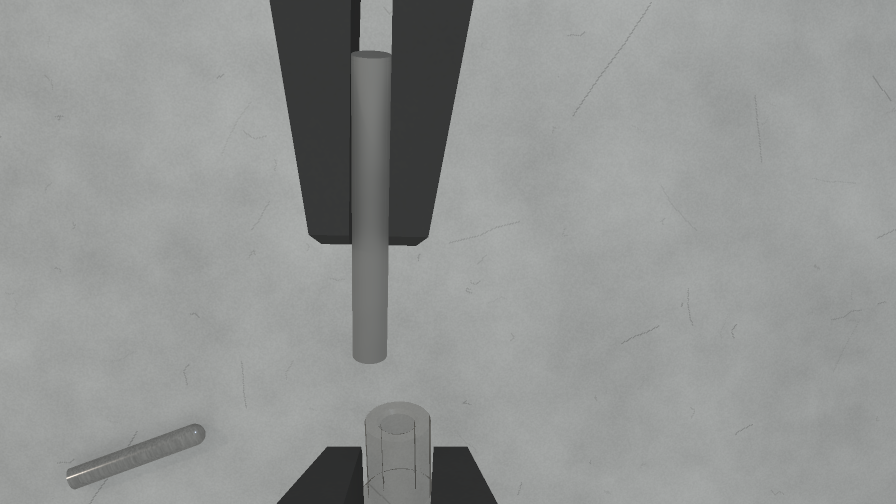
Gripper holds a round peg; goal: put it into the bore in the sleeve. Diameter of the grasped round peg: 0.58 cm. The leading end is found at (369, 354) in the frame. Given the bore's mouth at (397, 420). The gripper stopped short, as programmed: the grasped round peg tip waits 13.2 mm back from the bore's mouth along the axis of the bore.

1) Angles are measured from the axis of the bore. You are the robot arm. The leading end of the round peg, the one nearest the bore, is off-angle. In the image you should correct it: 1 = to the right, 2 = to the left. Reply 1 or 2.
1
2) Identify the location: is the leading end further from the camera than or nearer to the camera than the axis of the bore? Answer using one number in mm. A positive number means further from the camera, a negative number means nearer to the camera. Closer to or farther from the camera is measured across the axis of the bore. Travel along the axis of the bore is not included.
1.0
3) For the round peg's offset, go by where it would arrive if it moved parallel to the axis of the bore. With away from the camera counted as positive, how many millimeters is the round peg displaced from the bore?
1.0 mm
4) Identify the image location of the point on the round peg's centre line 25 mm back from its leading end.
(370, 218)
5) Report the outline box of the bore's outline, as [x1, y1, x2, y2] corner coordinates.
[380, 410, 414, 431]
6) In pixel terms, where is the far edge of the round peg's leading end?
(369, 345)
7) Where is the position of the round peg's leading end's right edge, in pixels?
(387, 354)
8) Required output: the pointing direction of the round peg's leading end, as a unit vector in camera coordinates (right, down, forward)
[-0.04, 0.91, 0.41]
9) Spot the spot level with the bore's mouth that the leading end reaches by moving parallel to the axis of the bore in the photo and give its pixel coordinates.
(372, 418)
